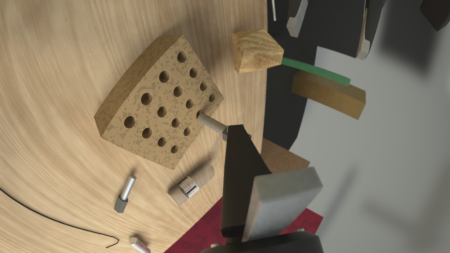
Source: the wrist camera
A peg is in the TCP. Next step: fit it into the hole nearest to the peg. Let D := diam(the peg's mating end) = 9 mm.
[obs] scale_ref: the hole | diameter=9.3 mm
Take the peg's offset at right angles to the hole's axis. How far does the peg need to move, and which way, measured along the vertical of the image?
2.1 mm toward the top
